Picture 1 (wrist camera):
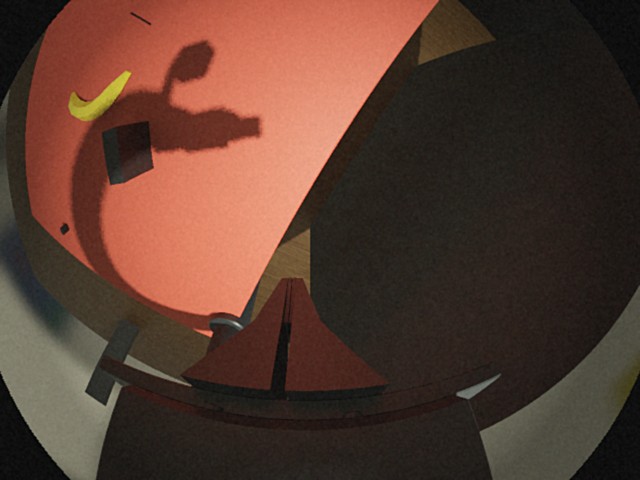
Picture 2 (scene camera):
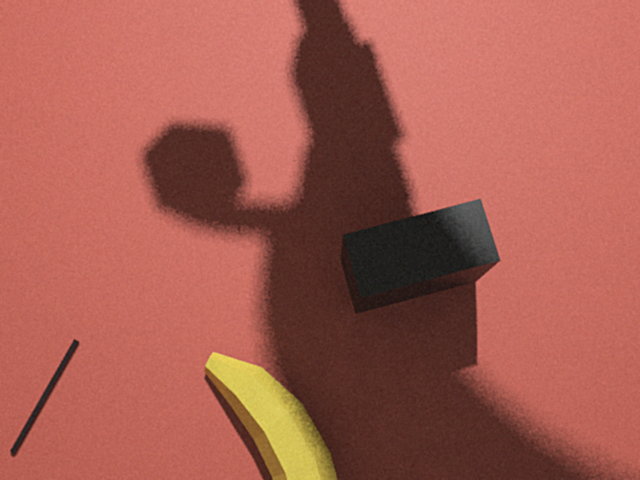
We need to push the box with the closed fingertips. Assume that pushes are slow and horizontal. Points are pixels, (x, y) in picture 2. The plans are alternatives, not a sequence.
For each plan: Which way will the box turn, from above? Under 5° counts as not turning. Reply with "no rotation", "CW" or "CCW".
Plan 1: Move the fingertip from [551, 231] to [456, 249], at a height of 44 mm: no rotation
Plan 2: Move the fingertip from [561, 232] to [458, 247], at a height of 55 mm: no rotation
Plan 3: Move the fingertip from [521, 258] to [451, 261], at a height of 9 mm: no rotation
